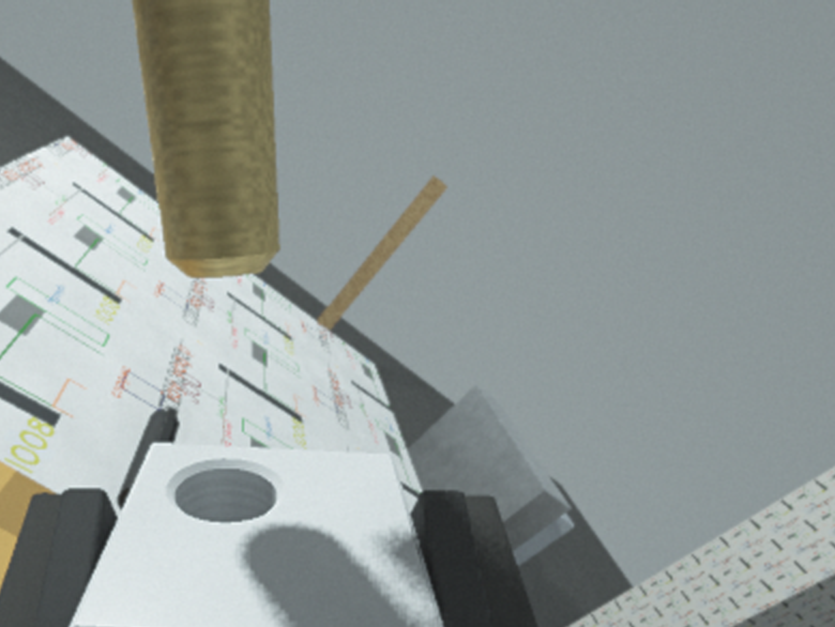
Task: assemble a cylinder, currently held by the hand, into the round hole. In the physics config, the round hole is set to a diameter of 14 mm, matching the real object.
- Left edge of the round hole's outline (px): (173, 488)
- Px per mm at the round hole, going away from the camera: 4.0
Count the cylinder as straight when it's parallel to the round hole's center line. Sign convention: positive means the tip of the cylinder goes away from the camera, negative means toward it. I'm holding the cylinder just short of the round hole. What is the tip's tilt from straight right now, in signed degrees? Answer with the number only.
-6
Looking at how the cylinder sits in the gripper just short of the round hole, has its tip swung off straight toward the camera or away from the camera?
Its tip has swung 6° toward the camera.
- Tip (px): (224, 273)
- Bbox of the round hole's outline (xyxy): [173, 462, 277, 517]
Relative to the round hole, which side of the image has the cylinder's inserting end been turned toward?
Right
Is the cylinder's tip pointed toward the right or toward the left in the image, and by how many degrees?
Toward the right, 5°
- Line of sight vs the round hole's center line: 58°
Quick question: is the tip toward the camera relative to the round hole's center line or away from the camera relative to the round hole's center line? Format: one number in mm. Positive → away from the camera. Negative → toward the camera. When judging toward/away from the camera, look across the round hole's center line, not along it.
1.7
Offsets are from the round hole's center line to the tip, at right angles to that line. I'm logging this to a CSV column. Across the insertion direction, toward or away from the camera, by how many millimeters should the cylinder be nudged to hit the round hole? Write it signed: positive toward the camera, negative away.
1.7
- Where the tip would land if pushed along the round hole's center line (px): (225, 481)
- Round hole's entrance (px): (226, 487)
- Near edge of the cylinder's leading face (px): (224, 277)
